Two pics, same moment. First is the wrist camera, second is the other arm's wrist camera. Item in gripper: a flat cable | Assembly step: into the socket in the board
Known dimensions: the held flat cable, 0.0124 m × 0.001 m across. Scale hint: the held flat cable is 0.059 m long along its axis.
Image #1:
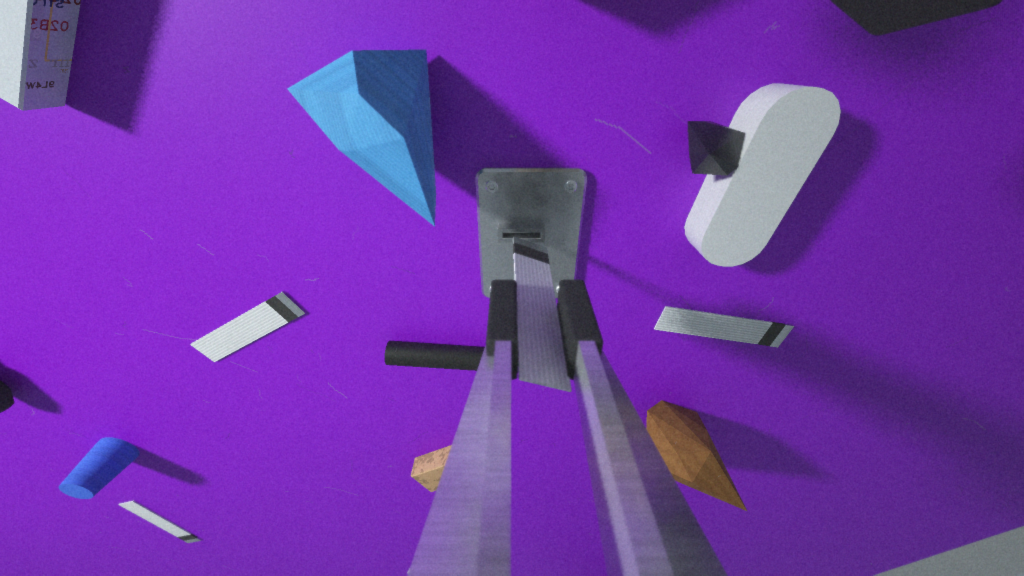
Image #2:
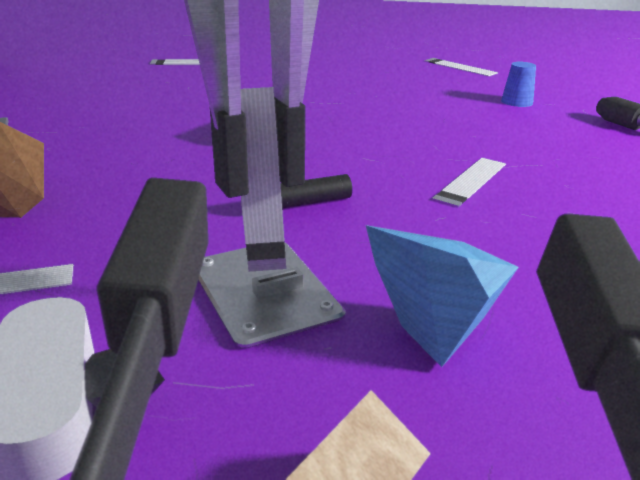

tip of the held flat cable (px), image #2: (267, 269)
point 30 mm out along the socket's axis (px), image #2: (276, 194)
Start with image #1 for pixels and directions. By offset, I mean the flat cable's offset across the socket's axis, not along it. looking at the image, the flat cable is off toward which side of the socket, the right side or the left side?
the right side
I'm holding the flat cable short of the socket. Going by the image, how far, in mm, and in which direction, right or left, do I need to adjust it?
2.7 mm, left
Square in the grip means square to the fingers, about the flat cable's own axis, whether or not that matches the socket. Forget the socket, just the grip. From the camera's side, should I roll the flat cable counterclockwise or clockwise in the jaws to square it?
counterclockwise
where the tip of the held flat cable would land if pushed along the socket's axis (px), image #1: (529, 240)
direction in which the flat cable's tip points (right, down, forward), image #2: [0.04, 0.90, 0.43]
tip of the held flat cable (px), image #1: (529, 243)
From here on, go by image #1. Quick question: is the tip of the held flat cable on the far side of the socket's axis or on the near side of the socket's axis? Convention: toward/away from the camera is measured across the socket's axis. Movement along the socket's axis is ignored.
far side
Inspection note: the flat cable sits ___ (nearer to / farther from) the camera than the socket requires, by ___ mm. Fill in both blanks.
Farther from, 2.0 mm
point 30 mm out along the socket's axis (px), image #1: (523, 281)
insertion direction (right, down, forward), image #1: [0.00, -0.54, 0.84]
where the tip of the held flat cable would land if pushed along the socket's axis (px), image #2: (267, 275)
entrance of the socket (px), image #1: (521, 235)
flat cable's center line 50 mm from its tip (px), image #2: (254, 119)
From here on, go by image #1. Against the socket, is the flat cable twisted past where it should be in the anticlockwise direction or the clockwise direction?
clockwise
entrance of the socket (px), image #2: (277, 276)
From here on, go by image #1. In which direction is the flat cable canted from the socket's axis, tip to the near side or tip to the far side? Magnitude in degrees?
near side, 6°
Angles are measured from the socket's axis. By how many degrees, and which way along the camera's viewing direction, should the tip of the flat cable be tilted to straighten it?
6° away from the camera
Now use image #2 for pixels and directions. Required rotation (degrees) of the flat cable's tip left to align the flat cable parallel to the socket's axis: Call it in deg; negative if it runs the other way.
+3
